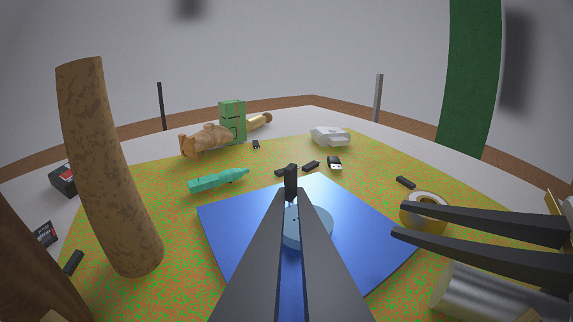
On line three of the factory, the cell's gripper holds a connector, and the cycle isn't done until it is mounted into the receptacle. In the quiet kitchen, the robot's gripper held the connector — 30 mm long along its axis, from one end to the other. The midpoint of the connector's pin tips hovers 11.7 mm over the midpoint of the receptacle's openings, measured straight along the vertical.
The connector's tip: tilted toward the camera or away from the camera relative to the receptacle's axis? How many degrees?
away, 5°
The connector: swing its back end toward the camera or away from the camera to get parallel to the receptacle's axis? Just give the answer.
away
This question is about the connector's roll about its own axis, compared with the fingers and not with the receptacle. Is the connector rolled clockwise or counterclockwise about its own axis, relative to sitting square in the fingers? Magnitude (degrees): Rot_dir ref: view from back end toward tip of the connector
Hard to tell from this view: somewhere between 70° clockwise and 21° clockwise. A closer look or another angle would help.
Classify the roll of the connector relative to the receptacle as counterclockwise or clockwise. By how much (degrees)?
Hard to tell from this view: probably between 10° clockwise and 40° counterclockwise. I'd look again from closer, or from another side.
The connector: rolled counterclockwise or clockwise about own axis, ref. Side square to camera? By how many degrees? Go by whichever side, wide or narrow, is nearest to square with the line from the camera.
Hard to tell from this view: somewhere between 61° clockwise and 11° clockwise. A closer look or another angle would help.
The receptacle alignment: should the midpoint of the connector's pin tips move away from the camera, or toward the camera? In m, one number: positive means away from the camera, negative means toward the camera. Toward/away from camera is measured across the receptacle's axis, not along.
0.000
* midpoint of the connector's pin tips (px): (291, 205)
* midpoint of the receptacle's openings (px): (296, 219)
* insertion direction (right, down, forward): [-0.02, 0.90, 0.43]
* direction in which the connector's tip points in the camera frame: [0.02, 0.86, 0.51]
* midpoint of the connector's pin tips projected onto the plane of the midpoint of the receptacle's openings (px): (290, 219)
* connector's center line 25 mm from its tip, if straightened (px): (292, 171)
